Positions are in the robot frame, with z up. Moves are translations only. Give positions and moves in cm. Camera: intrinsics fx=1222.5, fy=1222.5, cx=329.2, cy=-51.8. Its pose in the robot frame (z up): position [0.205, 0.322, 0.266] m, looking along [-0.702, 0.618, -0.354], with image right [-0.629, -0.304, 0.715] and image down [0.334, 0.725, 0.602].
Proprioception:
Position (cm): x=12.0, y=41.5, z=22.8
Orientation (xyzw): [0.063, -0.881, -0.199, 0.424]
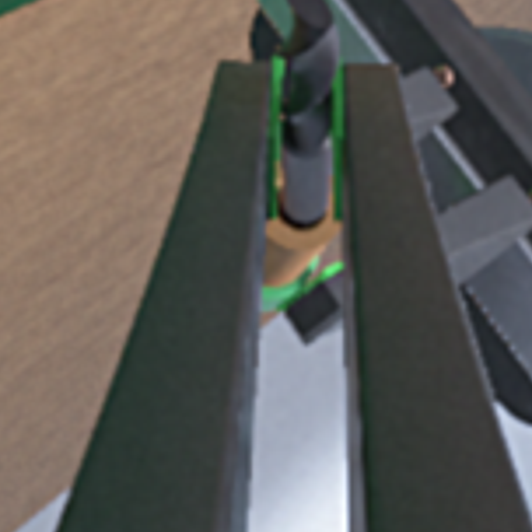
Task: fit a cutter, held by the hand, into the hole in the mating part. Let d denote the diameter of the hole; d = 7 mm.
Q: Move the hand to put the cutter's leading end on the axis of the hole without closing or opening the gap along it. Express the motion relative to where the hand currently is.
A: x=-0.1, y=0.0, z=-0.1
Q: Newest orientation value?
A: [0.063, -0.881, -0.199, 0.424]
